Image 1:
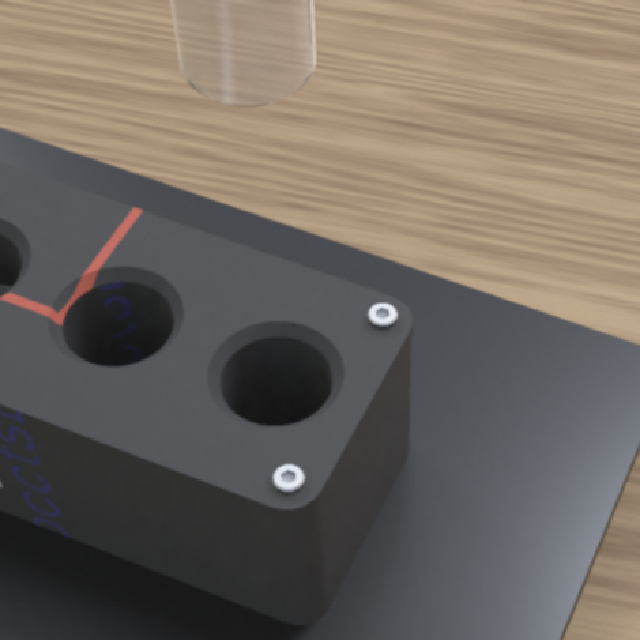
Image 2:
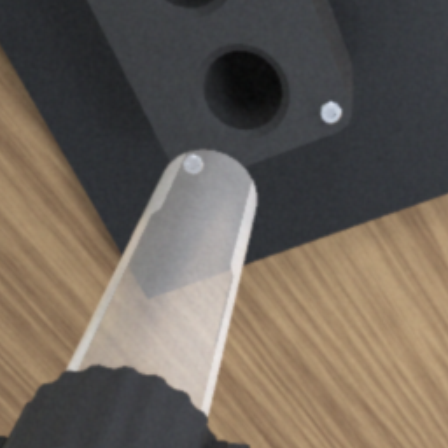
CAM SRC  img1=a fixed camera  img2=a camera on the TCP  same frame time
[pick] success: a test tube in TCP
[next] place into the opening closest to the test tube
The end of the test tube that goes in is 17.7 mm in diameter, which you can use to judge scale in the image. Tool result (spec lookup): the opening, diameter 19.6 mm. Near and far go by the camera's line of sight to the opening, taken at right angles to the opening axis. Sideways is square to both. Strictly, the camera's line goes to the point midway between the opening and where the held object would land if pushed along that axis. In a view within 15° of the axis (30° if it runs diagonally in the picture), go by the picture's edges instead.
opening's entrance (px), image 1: (276, 373)
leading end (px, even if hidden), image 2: (208, 194)
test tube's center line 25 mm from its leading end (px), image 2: (188, 253)
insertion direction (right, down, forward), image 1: [-0.05, 0.54, 0.84]
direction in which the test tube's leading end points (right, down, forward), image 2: [-0.02, -0.55, 0.84]
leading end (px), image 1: (248, 65)
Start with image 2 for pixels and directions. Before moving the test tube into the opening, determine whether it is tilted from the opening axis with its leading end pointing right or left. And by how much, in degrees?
0°
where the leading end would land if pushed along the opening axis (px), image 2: (245, 94)
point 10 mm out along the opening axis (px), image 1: (271, 336)
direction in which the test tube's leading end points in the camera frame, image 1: [-0.06, 0.54, 0.84]
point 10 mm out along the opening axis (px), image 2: (237, 105)
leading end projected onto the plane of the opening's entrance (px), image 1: (280, 371)
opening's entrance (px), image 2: (242, 93)
